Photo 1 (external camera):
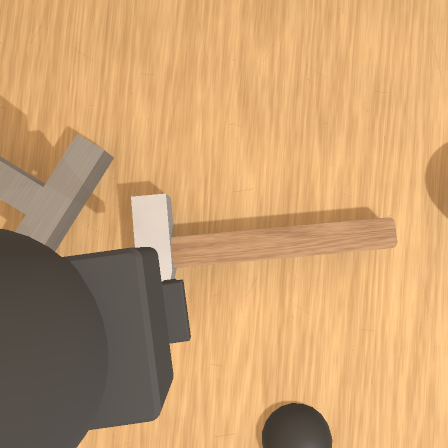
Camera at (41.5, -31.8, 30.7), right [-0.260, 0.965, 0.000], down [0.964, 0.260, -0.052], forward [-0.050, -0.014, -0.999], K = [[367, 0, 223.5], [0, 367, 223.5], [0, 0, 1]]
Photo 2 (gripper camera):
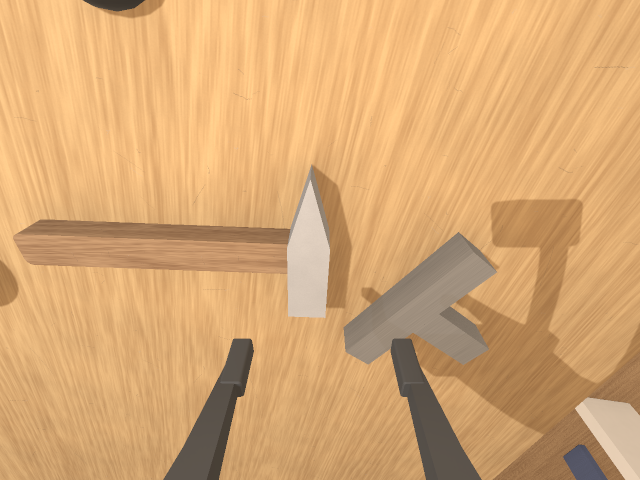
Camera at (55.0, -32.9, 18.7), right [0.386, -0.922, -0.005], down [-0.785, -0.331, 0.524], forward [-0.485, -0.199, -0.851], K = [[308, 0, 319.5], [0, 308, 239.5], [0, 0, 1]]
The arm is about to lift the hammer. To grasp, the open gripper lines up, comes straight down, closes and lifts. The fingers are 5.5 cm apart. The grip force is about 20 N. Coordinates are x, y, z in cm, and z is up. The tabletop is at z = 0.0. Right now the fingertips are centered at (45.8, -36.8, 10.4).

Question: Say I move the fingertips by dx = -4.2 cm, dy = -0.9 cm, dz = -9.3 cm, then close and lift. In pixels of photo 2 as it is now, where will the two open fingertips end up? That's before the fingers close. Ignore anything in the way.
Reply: (273, 279) and (348, 279)

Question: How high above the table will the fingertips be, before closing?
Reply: 1.1 cm

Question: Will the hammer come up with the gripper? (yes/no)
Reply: yes
